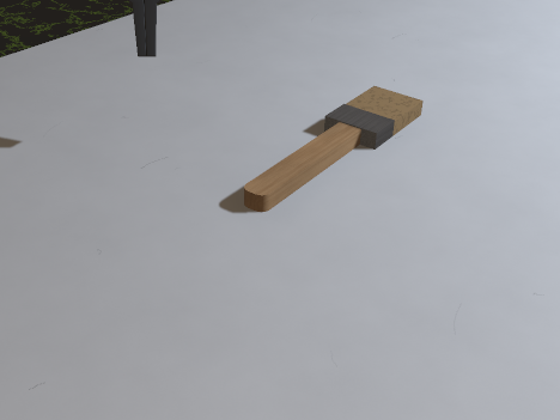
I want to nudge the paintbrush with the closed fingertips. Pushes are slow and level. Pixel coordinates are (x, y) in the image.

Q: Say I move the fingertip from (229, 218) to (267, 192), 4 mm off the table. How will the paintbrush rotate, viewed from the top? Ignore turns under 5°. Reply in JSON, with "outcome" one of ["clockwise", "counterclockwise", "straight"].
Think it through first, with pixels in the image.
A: In the image, it goes mostly right.
The center of mass is at (346, 135).
The push's line passes through the center of mass.
Pushing right, through the center of mass, slides it with almost no turn.
Answer: {"outcome": "straight"}
